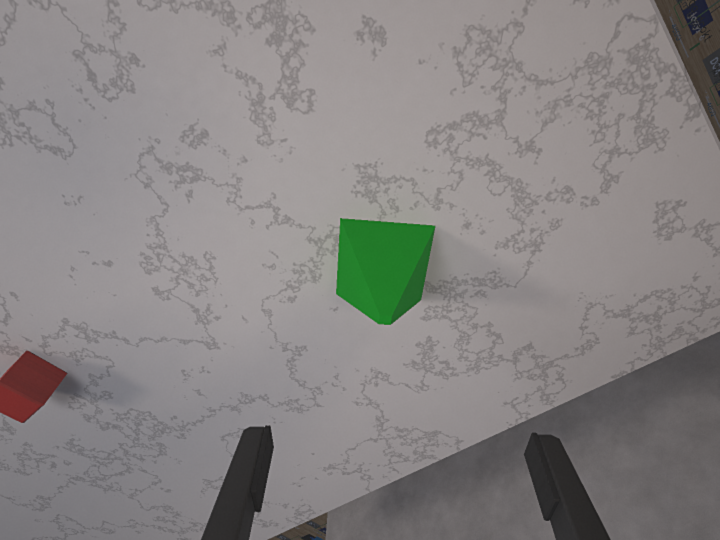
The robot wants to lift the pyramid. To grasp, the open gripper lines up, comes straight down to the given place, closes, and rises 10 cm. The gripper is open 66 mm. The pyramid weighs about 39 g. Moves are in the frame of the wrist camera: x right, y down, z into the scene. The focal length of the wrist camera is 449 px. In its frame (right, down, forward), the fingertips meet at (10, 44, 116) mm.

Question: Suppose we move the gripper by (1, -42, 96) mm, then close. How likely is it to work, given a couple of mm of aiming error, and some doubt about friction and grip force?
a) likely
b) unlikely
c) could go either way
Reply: c
